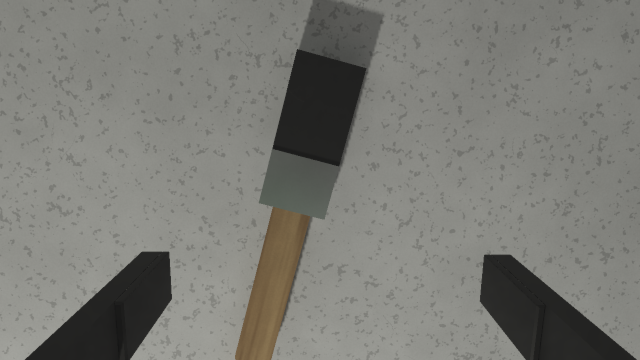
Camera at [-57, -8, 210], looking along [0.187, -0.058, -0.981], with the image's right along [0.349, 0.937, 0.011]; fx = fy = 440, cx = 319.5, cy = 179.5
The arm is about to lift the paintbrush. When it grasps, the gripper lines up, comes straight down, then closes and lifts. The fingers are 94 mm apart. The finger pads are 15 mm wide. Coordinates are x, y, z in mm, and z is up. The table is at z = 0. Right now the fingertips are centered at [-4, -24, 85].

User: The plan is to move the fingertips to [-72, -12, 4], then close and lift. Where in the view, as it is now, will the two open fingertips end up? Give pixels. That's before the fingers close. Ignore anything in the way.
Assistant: [190, 62] and [398, 65]

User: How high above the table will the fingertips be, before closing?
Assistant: 4 mm

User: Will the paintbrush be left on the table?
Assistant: No

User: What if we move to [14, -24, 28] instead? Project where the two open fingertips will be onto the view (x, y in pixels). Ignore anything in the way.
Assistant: [230, 257] and [444, 259]

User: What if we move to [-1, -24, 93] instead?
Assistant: [166, 296] and [494, 298]
